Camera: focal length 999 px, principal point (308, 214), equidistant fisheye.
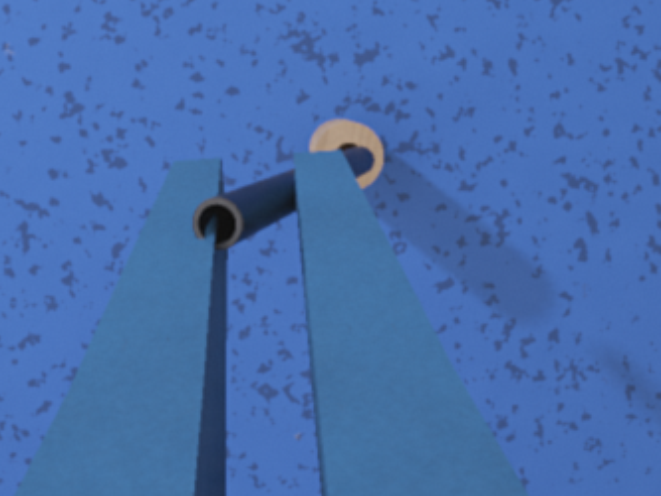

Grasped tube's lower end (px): (360, 160)
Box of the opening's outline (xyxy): [334, 142, 363, 170]
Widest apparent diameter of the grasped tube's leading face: 29 px
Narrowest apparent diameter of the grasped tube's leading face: 28 px
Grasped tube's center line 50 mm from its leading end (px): (314, 180)
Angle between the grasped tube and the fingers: 26.8°
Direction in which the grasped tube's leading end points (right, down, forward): [0.21, -0.12, 0.97]
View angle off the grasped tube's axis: 10.0°
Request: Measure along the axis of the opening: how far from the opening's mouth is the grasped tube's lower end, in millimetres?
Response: Hard to tell when looking along the axis: roughly 1 to 26 mm. A look from the side would settle it.
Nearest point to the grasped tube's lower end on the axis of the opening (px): (353, 160)
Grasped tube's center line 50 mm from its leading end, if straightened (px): (384, 178)
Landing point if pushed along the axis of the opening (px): (355, 156)
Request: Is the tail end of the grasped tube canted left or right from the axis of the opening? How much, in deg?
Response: Left, 13.9°
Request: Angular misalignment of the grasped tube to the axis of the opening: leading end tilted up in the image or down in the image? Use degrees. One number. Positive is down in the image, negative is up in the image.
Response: -0.6
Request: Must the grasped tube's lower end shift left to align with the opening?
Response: Yes
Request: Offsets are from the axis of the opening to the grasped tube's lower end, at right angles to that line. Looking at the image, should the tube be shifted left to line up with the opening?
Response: Yes
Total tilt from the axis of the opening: 13.9°
